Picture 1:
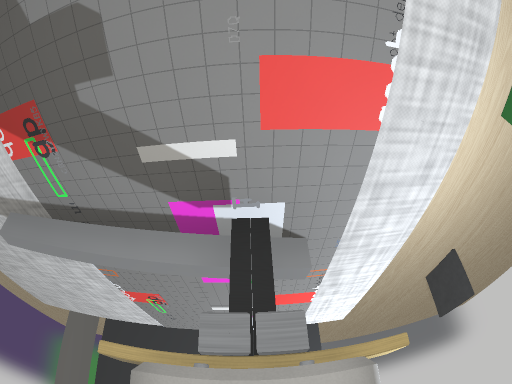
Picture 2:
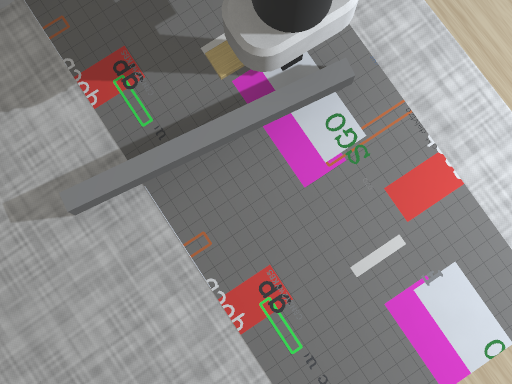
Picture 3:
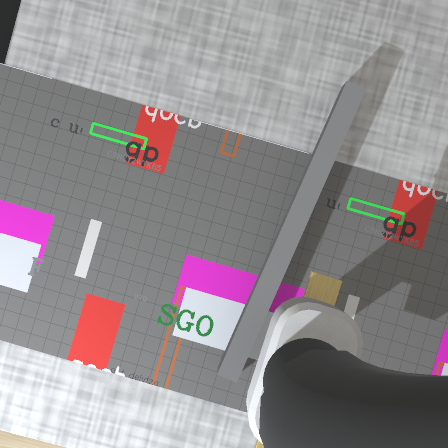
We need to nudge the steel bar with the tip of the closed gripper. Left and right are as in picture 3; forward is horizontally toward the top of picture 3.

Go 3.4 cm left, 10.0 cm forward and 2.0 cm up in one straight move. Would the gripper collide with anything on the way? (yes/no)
yes
